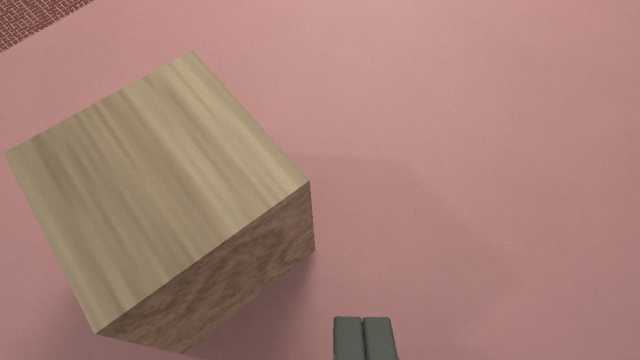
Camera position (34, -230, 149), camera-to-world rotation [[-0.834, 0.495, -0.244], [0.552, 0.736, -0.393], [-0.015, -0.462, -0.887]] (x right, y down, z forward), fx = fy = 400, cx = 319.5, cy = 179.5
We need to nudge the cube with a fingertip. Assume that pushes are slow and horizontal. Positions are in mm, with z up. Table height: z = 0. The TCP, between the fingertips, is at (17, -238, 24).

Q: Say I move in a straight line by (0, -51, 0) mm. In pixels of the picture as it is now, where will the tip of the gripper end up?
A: (275, 196)

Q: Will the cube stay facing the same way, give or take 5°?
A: No

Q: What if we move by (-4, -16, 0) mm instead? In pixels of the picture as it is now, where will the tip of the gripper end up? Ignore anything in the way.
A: (341, 272)

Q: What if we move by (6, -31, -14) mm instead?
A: (293, 264)

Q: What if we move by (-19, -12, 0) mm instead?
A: (388, 258)
